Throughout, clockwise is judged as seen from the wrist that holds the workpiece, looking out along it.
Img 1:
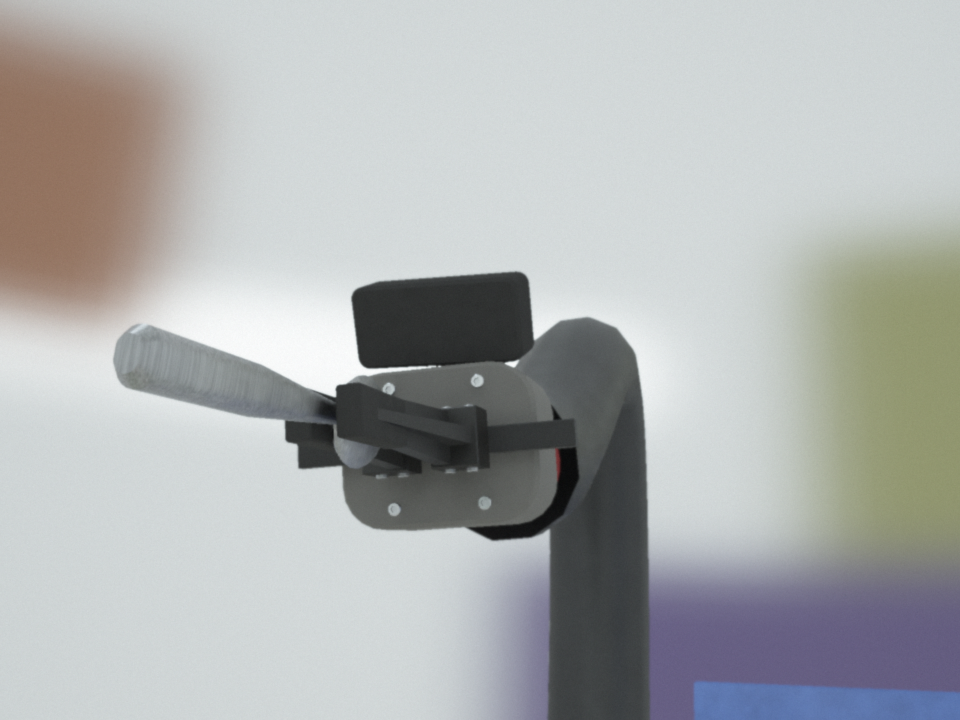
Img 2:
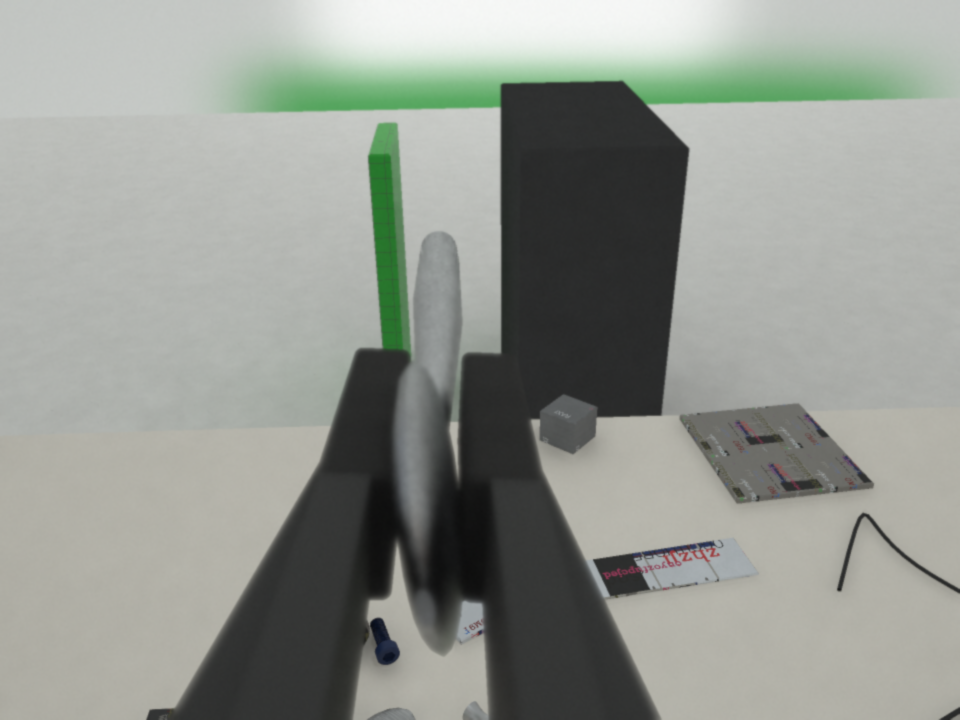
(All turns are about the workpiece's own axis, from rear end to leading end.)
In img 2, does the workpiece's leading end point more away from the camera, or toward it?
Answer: Away
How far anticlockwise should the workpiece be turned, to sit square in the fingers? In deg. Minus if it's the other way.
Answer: -11.9
